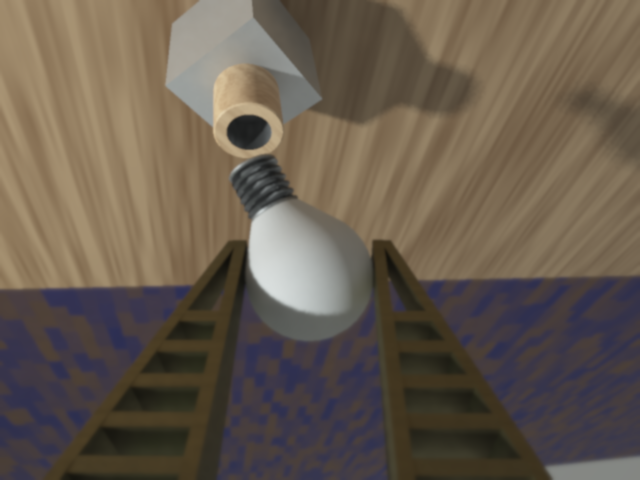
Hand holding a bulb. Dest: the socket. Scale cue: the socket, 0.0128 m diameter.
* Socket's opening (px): x=249, y=132
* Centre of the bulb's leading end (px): x=251, y=167
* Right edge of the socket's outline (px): x=271, y=132
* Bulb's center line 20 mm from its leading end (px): x=293, y=244
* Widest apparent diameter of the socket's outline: 45 px
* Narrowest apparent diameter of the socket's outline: 36 px
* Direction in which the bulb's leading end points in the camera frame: [-0.47, -0.86, 0.18]
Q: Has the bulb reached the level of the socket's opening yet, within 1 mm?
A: No
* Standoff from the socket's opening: 29.3 mm
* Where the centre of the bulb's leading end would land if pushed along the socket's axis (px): x=246, y=90
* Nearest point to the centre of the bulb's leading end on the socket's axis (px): x=254, y=209
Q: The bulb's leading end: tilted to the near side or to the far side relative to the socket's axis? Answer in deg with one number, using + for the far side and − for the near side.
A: -23.8
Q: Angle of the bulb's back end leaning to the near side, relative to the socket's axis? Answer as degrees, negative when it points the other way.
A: -23.8
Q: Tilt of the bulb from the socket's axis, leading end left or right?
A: Left
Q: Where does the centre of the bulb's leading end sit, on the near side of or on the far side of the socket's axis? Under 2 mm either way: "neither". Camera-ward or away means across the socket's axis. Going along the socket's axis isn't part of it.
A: Near side
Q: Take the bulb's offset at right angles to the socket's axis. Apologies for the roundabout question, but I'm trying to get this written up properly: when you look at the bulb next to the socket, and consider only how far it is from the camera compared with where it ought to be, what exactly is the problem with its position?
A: It's too close to the camera
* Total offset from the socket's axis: 14.0 mm
